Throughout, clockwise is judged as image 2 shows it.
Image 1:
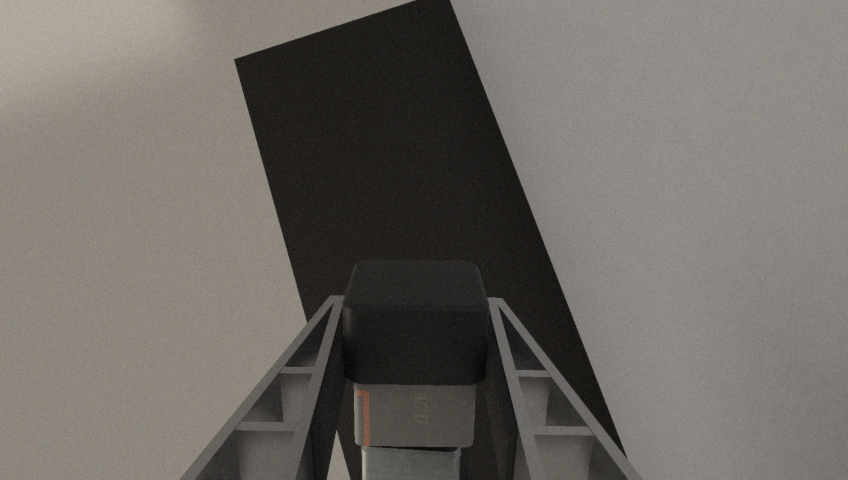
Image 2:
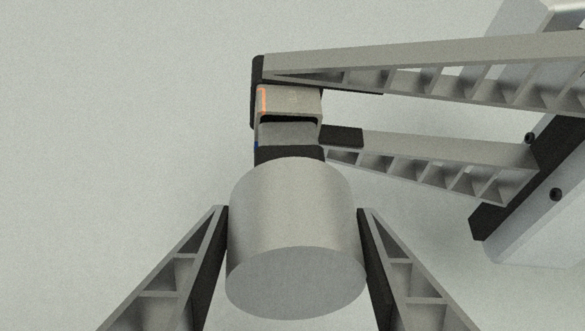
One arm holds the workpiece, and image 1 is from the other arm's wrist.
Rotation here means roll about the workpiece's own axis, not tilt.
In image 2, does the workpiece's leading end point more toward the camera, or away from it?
Away
